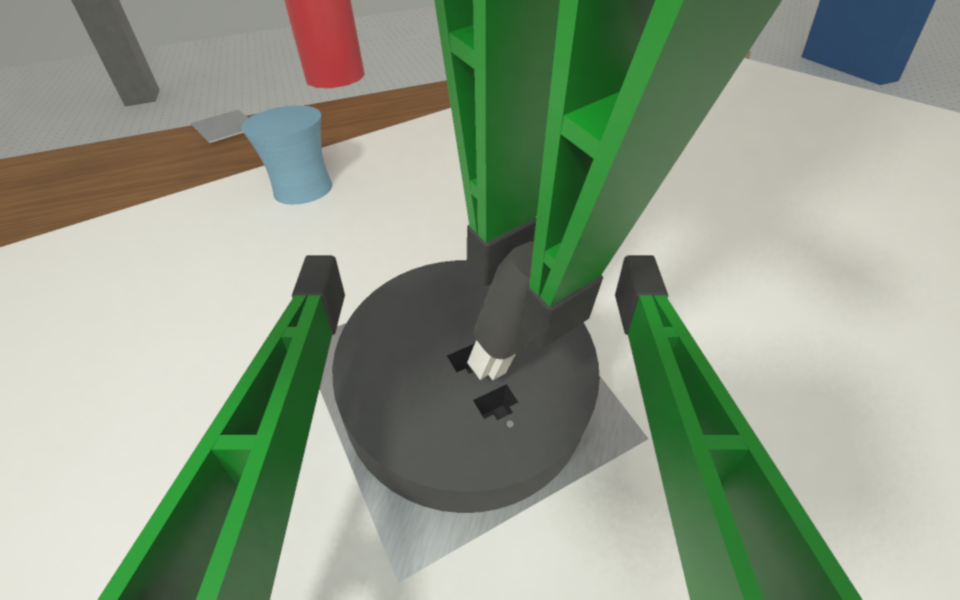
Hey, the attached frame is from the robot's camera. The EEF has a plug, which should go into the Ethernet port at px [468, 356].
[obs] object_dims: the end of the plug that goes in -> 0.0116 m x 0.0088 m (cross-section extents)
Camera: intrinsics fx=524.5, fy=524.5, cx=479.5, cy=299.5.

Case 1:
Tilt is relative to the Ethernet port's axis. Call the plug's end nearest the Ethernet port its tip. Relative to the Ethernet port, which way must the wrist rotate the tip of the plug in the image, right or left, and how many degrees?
Right, 10 degrees

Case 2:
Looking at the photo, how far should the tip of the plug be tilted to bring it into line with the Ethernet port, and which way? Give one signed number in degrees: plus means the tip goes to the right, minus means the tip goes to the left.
10°

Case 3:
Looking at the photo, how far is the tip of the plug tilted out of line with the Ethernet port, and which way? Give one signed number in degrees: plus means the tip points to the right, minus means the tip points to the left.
-10°

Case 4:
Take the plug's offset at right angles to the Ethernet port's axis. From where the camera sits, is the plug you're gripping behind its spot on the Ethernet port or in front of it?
In front

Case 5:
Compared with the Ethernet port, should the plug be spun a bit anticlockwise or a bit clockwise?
clockwise

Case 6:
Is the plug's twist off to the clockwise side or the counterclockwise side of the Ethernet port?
counterclockwise

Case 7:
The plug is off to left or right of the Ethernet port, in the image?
Right

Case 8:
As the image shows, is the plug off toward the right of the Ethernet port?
Yes

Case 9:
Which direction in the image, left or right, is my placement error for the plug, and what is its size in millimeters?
Right, 7 mm
